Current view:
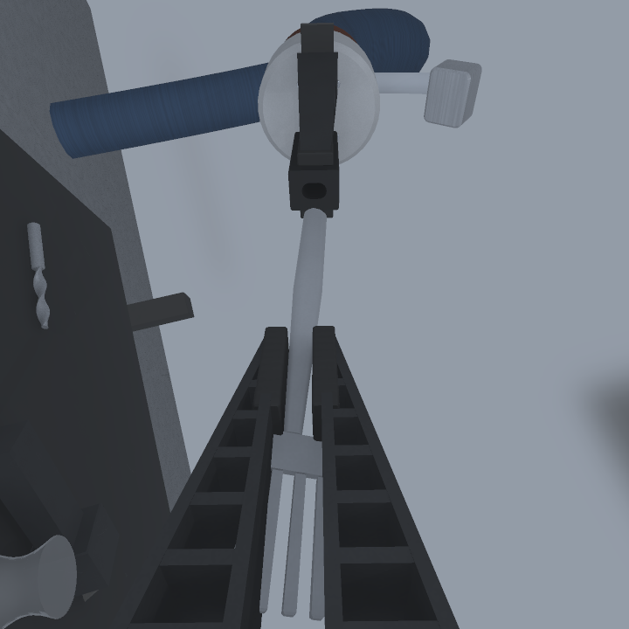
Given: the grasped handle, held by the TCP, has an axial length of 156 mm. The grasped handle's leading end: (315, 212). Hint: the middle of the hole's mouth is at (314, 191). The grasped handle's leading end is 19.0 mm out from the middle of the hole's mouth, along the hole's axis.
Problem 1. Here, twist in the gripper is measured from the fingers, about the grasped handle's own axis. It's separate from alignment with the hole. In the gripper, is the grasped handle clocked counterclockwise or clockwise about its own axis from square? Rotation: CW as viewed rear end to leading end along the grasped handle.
Clockwise

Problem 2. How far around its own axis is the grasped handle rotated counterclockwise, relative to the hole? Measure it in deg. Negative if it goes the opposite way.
-14

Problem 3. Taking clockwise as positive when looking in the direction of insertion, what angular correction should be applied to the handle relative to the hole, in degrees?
-14°

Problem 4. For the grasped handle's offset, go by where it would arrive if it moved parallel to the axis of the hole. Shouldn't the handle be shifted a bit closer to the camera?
Yes

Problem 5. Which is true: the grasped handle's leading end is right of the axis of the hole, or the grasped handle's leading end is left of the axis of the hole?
Right

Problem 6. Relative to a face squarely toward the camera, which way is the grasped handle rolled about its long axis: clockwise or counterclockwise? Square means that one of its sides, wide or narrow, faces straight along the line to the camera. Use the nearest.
Clockwise

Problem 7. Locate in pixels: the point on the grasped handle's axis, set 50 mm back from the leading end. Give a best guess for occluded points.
(309, 276)

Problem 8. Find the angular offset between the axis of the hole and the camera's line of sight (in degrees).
25°

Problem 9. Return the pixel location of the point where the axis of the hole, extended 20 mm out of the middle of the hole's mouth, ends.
(313, 210)

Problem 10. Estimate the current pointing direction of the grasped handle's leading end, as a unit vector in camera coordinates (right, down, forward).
[0.05, -0.65, 0.76]

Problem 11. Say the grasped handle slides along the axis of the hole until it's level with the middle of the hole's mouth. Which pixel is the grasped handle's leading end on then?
(316, 194)
